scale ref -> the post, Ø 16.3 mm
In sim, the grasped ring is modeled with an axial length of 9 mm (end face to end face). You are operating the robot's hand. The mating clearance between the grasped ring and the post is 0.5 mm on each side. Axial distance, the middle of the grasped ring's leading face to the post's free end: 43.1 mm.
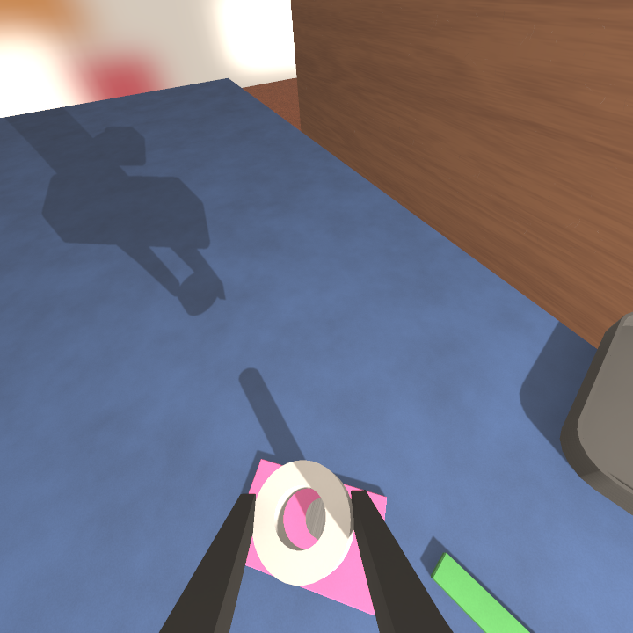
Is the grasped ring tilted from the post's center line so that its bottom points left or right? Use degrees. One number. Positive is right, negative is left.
11
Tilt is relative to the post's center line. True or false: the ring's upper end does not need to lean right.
false
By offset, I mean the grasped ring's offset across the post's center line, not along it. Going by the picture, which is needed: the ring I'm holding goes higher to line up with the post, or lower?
higher
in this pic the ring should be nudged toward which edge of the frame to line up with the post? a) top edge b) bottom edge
a
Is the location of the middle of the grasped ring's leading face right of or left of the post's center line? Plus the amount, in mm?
Left, 4.0 mm
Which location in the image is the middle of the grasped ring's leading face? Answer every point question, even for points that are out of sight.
[307, 517]
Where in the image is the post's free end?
[322, 518]
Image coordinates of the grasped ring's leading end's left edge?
[262, 517]
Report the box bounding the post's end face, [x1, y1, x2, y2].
[305, 498, 340, 539]
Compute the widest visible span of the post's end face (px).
42 px
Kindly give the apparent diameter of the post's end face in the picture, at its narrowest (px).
35 px
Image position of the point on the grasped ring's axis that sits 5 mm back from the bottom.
[303, 516]
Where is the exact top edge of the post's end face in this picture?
[322, 497]
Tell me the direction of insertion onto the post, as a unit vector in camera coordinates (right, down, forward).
[0.05, 0.63, 0.77]
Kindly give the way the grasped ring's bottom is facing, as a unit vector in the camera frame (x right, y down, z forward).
[0.24, 0.57, 0.78]
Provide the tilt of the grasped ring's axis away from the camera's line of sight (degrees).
15°
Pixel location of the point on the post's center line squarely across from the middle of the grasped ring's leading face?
[318, 506]
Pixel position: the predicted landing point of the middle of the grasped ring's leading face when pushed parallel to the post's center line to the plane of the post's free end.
[314, 526]
